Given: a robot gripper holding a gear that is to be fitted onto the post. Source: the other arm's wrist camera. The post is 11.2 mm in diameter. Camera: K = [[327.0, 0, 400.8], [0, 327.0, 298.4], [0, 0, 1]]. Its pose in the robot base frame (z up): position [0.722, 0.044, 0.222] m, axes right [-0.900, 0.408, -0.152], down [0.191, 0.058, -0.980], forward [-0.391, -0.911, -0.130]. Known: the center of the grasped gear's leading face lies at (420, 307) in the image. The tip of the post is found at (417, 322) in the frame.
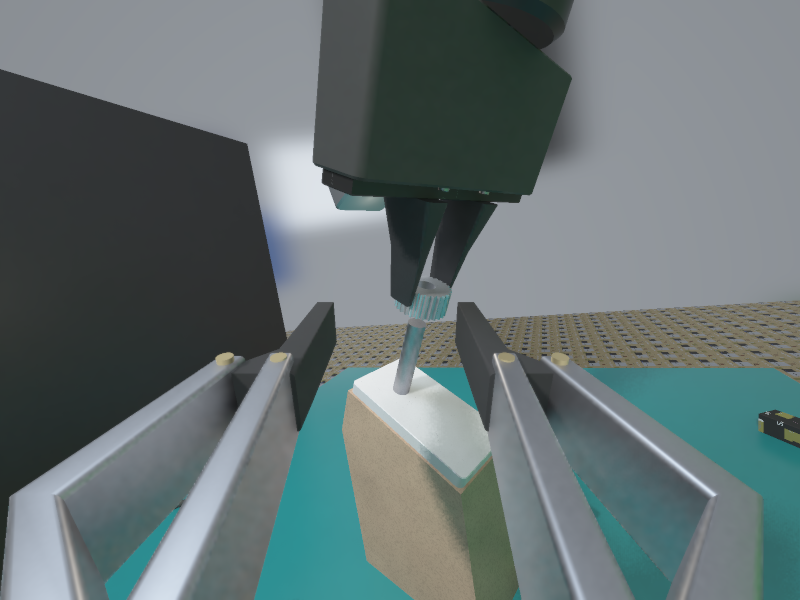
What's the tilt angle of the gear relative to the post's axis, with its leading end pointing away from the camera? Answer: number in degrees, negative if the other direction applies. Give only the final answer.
0.0
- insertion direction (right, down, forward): [-0.19, 0.89, 0.42]
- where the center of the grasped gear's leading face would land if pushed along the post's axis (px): (416, 323)
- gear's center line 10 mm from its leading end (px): (423, 291)
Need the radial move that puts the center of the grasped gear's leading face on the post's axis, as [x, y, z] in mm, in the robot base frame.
[-0.6, -0.2, 0.0]
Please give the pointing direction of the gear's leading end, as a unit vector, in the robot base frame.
[0.17, -0.41, -0.90]
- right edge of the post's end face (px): (426, 325)
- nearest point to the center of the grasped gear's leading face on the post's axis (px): (420, 307)
